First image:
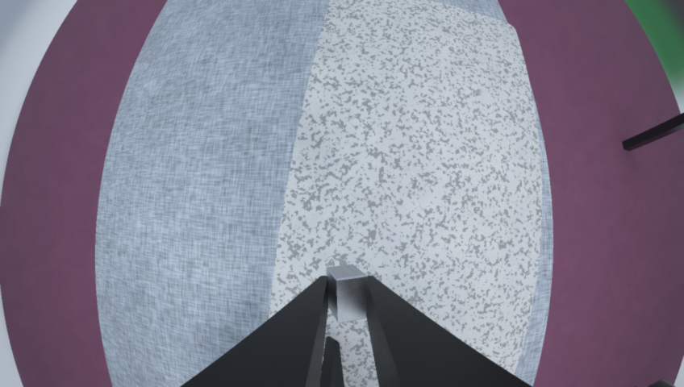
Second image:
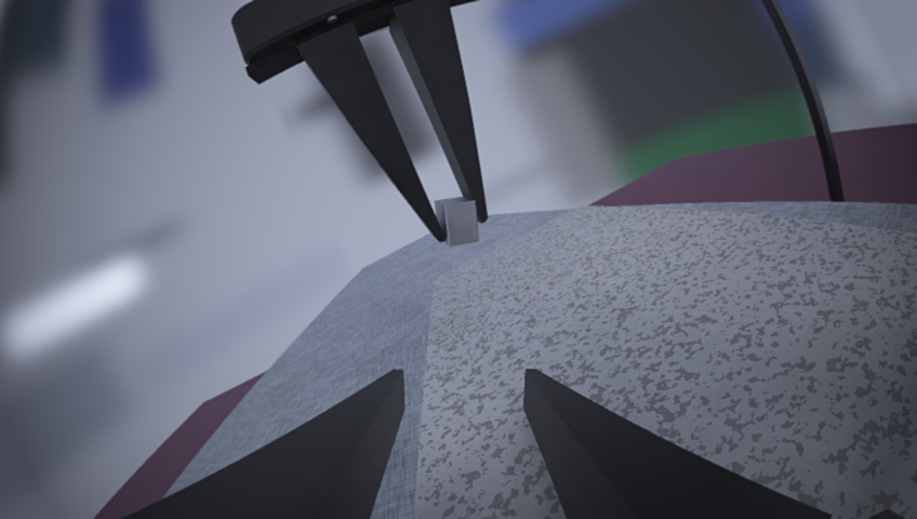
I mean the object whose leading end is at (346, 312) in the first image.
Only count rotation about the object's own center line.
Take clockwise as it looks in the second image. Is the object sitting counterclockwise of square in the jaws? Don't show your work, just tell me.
No
